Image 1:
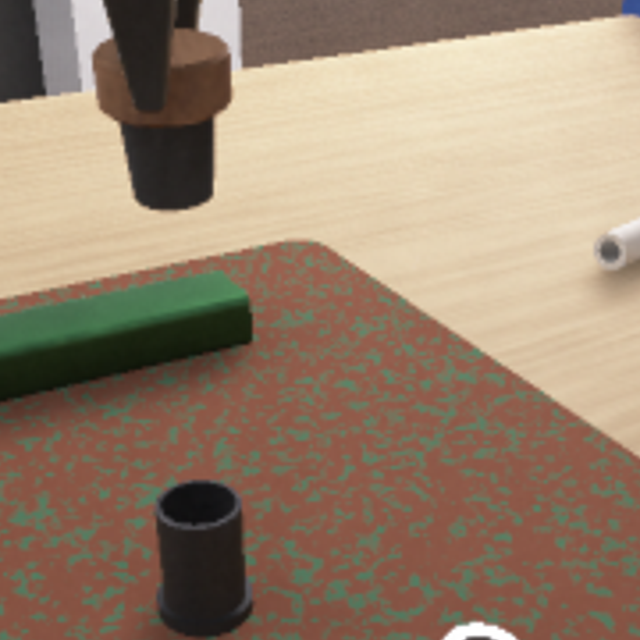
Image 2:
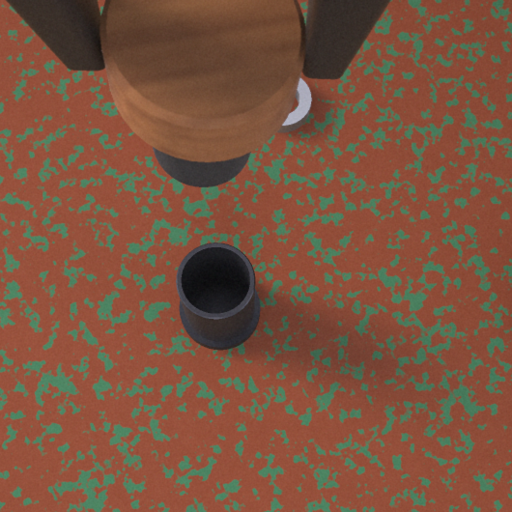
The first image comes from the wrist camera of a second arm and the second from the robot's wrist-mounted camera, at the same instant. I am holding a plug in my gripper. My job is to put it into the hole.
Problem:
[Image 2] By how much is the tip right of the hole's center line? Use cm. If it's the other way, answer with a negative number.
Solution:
0.13
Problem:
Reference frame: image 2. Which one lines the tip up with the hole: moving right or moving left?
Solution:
Left
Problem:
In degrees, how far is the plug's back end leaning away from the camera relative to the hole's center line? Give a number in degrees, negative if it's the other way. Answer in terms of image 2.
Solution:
-1
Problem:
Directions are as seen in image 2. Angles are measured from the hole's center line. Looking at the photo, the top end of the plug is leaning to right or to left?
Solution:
right
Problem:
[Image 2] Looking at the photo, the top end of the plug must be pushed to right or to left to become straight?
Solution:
left
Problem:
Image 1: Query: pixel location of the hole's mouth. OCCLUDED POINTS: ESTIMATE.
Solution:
(198, 503)
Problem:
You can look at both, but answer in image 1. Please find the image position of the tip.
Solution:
(174, 194)
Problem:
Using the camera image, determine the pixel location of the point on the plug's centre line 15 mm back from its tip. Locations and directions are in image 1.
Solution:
(168, 128)
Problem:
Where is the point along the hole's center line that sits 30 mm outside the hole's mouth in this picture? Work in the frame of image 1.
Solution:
(191, 408)
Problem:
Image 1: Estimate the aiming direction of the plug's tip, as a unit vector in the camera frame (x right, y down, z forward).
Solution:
[0.01, 0.77, 0.64]
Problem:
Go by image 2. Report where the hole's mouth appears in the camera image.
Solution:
(215, 280)
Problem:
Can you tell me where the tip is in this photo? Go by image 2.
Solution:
(202, 140)
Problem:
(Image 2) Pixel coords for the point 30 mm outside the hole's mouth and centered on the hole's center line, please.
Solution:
(210, 246)
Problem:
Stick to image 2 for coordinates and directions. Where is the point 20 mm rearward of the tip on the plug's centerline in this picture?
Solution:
(203, 78)
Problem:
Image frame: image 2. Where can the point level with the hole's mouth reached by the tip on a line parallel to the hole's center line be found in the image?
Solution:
(220, 280)
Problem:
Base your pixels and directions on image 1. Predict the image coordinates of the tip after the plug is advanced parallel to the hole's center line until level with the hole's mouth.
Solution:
(197, 505)
